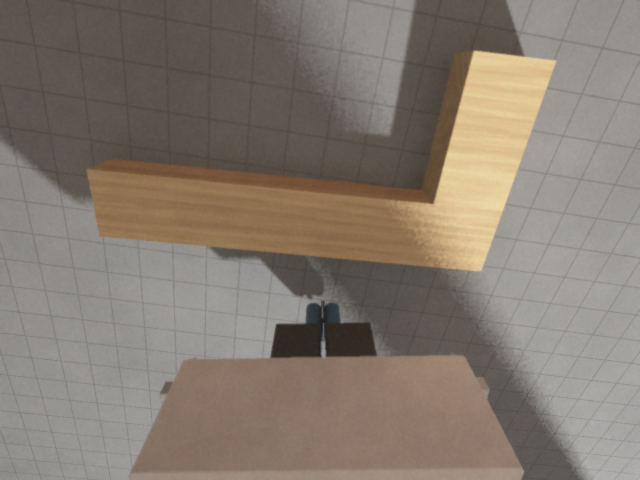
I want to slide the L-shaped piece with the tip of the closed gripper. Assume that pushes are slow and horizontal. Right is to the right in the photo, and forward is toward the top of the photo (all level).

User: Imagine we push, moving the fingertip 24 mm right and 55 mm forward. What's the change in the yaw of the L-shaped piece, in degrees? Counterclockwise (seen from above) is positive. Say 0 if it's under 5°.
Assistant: 17
